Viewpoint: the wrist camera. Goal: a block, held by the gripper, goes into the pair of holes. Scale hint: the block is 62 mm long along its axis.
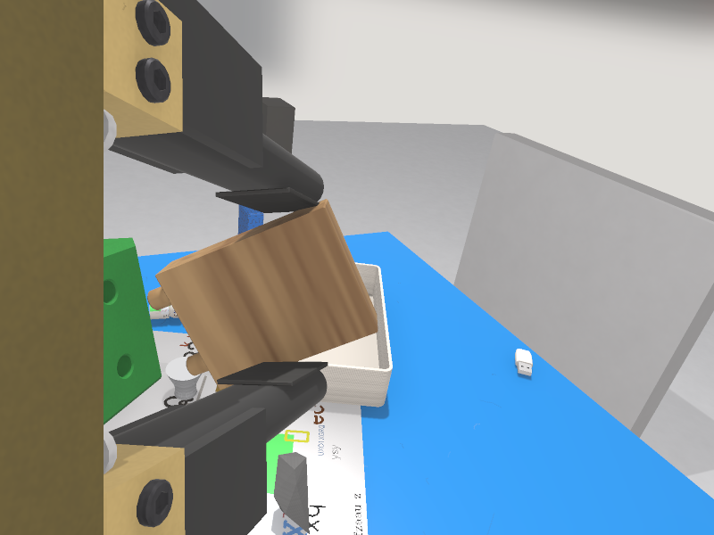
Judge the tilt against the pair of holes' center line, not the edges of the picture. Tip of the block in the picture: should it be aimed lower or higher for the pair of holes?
higher

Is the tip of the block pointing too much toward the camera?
Yes

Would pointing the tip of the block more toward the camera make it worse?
Yes

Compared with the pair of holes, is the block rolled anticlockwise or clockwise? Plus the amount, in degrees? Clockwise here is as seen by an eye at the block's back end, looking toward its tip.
anticlockwise, 5.2°

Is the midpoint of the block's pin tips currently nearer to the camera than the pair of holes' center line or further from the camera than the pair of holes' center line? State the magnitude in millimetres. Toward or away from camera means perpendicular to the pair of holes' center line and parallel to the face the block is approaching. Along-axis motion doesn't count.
further, 7 mm

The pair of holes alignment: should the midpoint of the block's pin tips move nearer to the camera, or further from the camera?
nearer

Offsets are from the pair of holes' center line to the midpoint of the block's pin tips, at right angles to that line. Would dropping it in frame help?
No

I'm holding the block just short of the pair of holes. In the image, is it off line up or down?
down

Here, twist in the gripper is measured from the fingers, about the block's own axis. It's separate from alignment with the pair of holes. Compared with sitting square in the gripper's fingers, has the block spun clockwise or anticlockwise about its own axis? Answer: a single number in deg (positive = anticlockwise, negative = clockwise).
21.6
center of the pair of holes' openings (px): (117, 329)
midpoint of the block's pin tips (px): (172, 334)
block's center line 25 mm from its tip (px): (243, 307)
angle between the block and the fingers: 94.4°
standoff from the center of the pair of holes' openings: 14 mm
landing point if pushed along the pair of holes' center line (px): (132, 334)
